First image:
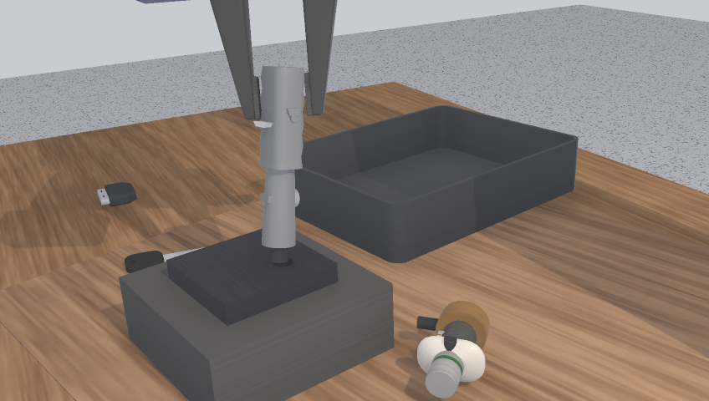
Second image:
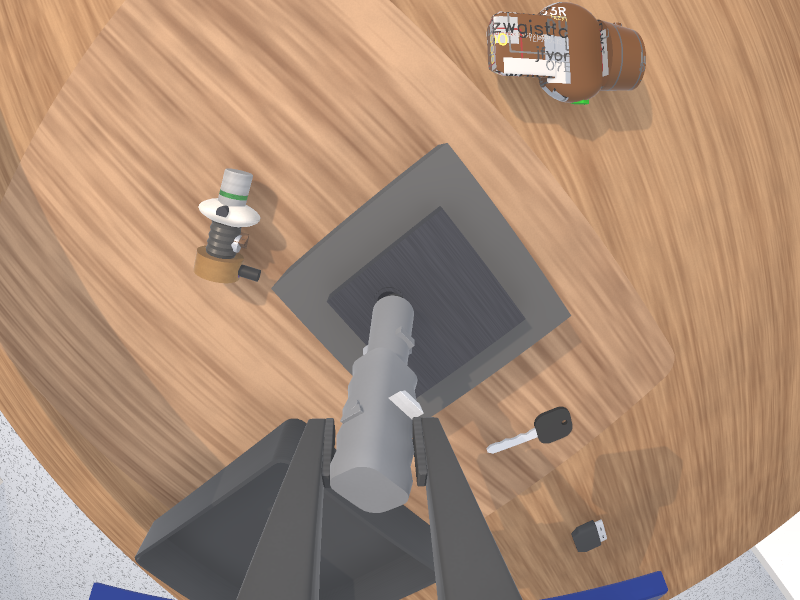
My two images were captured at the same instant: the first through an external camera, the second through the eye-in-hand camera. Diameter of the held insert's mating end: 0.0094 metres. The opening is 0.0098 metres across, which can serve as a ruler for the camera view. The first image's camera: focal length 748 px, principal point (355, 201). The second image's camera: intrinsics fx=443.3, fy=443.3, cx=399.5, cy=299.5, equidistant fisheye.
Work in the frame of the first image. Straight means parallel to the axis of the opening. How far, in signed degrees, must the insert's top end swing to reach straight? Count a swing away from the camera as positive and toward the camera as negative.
-10°
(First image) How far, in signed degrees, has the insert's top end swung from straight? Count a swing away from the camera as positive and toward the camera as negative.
+10°
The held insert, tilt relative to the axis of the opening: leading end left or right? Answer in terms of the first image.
Left
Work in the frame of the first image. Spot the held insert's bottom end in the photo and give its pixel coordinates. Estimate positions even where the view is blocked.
(278, 260)
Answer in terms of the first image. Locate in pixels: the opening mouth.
(283, 262)
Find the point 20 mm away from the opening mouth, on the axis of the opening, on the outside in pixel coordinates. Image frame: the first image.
(280, 224)
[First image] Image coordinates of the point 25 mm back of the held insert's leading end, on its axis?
(279, 209)
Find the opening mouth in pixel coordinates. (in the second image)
(388, 302)
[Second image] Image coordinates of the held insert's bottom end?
(394, 303)
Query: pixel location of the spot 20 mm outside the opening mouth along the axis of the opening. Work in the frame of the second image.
(388, 320)
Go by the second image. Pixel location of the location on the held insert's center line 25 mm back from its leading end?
(390, 338)
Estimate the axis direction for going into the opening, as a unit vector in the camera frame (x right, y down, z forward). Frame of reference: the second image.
[-0.02, -0.32, 0.95]
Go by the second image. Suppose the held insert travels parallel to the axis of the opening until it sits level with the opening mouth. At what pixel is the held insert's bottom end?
(394, 302)
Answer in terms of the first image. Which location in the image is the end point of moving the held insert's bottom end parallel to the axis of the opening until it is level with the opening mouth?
(278, 262)
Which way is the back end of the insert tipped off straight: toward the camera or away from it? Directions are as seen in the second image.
The back end is tipped away from the camera.
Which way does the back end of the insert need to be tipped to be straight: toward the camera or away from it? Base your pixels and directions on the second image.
The back end needs to be tipped toward the camera.
